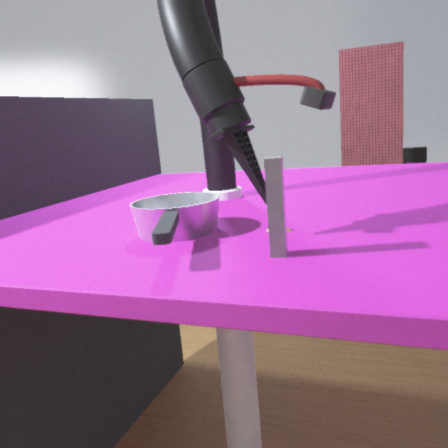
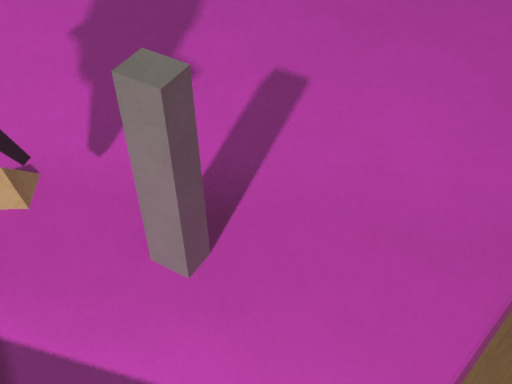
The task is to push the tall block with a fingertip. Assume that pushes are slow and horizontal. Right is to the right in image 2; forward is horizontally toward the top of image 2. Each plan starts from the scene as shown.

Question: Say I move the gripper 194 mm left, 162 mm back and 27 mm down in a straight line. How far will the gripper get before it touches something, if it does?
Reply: About 87 mm

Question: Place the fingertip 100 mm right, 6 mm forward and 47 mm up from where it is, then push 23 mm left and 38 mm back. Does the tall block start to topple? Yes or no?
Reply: Yes

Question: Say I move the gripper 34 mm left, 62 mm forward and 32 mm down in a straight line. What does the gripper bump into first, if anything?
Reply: Nothing

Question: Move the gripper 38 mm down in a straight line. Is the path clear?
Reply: Yes.

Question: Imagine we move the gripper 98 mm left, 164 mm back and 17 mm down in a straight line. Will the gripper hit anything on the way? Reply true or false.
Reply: true
